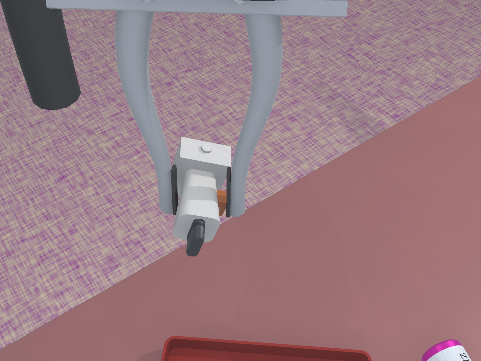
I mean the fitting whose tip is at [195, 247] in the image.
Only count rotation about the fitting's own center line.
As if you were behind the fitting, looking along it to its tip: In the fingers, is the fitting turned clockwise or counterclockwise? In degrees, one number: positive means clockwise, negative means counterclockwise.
-17

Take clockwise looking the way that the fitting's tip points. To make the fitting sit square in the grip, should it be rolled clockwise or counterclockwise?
clockwise

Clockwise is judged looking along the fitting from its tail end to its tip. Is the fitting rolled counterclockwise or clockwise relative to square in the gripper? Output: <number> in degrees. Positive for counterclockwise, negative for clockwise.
17

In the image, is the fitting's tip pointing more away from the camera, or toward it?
toward
